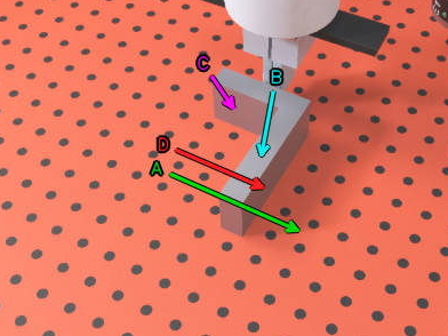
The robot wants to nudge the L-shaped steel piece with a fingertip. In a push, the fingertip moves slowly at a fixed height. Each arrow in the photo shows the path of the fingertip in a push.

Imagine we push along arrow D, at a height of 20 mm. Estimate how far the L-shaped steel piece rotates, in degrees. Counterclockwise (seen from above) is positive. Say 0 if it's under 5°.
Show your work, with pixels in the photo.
The push goes from (176, 150) to (262, 187).
In the photo, it goes mostly right.
The center of mass is at (261, 142).
The push's line passes below the center of mass.
Pushing right, below the center of mass, turns it counterclockwise.
Answer: 22
